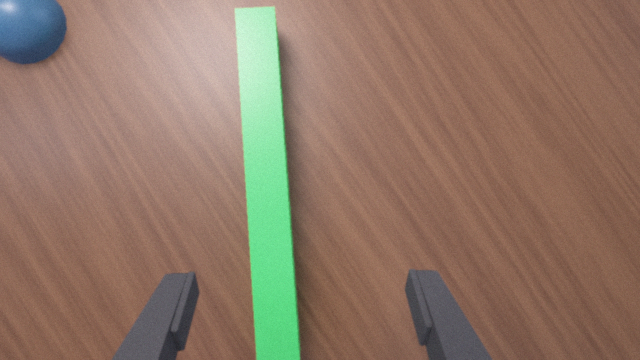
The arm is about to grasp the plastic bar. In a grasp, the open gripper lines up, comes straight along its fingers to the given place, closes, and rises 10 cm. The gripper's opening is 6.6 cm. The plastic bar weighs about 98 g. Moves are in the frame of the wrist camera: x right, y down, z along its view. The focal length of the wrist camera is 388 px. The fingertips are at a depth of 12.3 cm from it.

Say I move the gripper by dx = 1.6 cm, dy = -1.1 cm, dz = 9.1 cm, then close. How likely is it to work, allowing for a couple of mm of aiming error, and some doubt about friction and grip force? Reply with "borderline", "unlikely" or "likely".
unlikely
